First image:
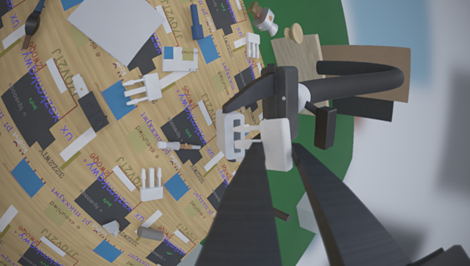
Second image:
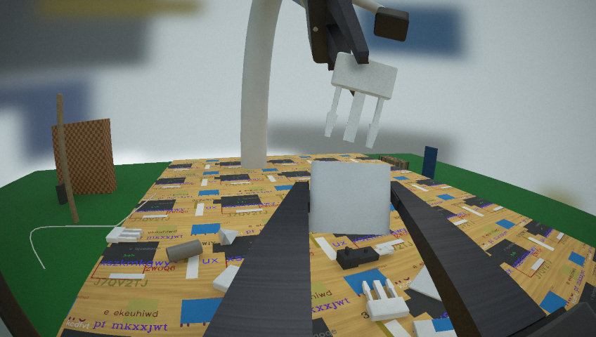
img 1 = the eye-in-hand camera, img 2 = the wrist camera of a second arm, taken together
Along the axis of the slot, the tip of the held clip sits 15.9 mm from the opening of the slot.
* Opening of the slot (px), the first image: x=237, y=136
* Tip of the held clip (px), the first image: x=236, y=144
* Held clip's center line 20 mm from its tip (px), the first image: x=254, y=144
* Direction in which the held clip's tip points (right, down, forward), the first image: [-0.70, 0.02, 0.72]
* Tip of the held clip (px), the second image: x=348, y=141
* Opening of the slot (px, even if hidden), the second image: x=351, y=165
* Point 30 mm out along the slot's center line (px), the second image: x=351, y=115
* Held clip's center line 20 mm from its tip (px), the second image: x=356, y=108
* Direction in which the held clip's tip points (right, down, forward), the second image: [-0.22, 0.94, 0.26]
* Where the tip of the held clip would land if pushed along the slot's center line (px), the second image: x=347, y=168
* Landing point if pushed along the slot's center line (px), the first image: x=231, y=138
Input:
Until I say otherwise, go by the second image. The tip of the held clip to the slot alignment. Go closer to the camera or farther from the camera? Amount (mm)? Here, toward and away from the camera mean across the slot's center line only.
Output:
5.6 mm closer
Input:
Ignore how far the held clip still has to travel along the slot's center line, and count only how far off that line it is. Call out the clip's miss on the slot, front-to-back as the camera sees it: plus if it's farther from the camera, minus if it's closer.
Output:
+5.6 mm
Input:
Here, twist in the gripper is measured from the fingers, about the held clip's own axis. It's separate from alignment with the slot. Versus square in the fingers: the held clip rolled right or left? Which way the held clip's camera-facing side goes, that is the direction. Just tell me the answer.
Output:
Right
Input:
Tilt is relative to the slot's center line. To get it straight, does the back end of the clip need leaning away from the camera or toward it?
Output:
Away from the camera
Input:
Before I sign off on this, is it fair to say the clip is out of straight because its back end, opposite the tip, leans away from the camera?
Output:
No
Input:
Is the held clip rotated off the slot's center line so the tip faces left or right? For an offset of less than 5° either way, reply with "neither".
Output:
Left
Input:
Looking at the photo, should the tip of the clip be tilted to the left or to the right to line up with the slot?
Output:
To the right.
